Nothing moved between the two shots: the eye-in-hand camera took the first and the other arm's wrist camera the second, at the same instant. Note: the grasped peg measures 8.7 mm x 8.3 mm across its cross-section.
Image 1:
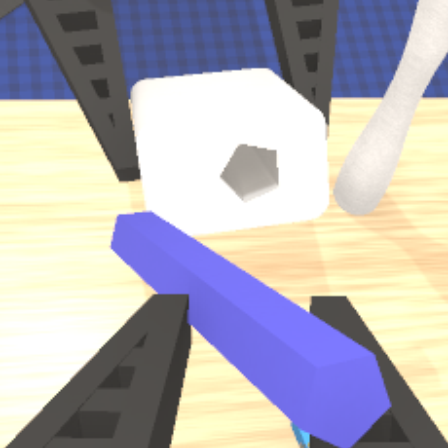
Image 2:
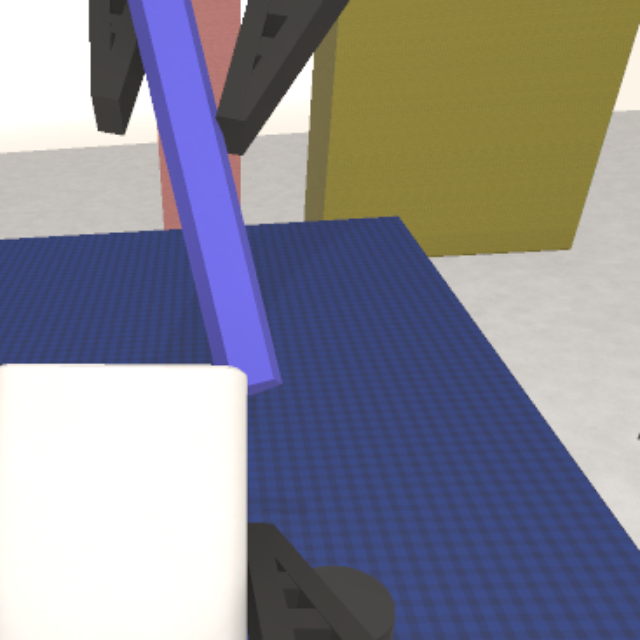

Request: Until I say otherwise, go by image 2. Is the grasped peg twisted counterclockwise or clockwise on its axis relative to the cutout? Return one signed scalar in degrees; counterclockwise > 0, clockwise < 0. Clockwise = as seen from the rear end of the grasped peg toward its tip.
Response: 14

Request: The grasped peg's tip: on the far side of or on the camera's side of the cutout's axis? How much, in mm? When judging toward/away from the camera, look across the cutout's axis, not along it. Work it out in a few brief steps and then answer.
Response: Image 2: tip at x=252, y=389, cutout at x=105, y=389
Image 1: tip at x=136, y=235, cutout at x=252, y=172
Let g be the gap along the axis, d the offset away from image 2's camera, and s the offset to the right in image 2
s ≈ 19.9 mm
In image 2 it looks 0.9 mm out along the axis: 0.95 g - 0.3 d + 0.03 s = 0.9
In image 1 it looks -1.0 mm out along the axis: 0.32 g + 0.86 d - 0.4 s = -1.0
Solving: g = 2.6 mm, d = 7.1 mm
So: Far side, 7.1 mm

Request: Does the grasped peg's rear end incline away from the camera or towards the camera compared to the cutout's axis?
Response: Towards

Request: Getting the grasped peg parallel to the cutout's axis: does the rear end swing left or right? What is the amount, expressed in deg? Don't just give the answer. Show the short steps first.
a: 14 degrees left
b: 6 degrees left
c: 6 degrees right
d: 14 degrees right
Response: Tip at x=252, y=389
50 mm back along its center line: x=170, y=44
If it were straight, that would be at x=252, y=62
The difference has a component of 83.9 px left
At about 6.92 px/mm, that's 83.9 / 6.92 = 12.1 mm
Its rear end leans asin(12.1 / 50) = 14° that way, so its tip points right
So: d

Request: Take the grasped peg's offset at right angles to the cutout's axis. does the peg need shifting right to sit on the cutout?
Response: no

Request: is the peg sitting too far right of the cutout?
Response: yes
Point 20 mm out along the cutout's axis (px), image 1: x=275, y=211
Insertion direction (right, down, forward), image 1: [-0.21, -0.39, 0.90]
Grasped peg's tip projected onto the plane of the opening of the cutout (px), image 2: x=252, y=406
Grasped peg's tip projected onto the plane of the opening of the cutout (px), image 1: x=135, y=230

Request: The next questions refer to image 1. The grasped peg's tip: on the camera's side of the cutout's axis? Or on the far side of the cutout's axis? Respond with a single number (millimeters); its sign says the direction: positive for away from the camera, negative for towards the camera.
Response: 3.7

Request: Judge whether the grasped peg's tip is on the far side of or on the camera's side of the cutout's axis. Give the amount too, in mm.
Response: Far side, 3.7 mm
